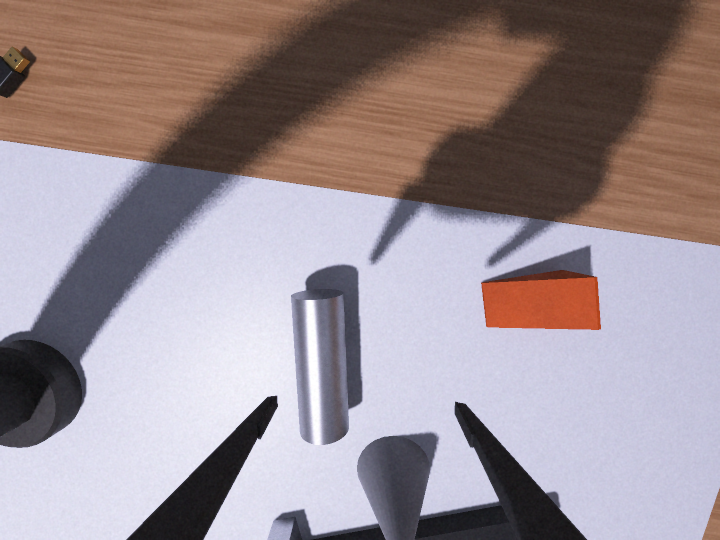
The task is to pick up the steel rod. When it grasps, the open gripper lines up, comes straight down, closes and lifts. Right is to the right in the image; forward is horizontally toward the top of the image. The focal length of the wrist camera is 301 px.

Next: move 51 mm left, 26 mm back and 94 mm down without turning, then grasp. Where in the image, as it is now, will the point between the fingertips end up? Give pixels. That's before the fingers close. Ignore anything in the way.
[303, 365]

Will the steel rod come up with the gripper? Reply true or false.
true

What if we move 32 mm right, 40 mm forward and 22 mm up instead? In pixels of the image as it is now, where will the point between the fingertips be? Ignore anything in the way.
[448, 339]

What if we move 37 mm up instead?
[364, 464]

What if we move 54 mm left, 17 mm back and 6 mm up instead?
[250, 443]

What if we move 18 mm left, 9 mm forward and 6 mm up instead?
[325, 392]

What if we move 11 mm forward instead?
[365, 382]

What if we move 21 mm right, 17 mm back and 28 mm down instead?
[402, 403]

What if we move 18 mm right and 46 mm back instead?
[400, 492]

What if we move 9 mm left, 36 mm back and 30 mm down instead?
[350, 432]
